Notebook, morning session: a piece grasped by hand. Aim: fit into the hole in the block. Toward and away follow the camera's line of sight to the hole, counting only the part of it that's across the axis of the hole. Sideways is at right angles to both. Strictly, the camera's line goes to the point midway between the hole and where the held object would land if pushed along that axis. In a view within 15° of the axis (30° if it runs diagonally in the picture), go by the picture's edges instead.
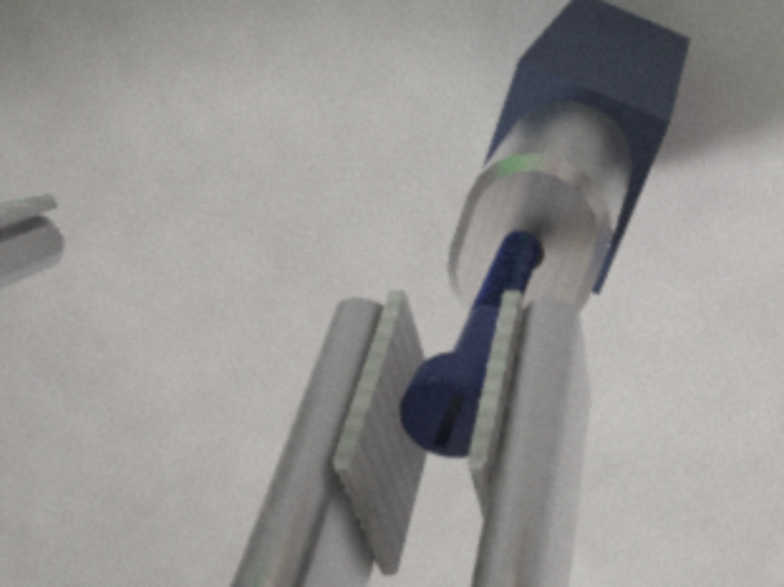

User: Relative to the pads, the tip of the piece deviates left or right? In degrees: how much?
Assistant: 0 deg

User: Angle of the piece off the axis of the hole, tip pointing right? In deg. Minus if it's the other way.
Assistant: -2

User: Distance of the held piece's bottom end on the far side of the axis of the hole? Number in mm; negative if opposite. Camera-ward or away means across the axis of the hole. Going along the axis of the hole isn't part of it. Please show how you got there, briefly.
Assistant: Tip at (520, 247), hole at (523, 252)
Gap along the axis ≈ 1.5 mm
Pushed straight in, it lands at (523, 242)
Its miss has a component of 8.7 px towards the camera
Scale that way ≈ 7.03 px/mm
Offset = 8.7 / 7.03 = 1.2 mm
So: -1.2

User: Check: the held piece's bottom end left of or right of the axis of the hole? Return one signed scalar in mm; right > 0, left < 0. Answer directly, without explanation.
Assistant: -0.6

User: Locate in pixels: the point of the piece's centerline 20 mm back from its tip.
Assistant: (489, 322)

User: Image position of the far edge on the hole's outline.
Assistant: (515, 269)

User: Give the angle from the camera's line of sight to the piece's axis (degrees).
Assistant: 27
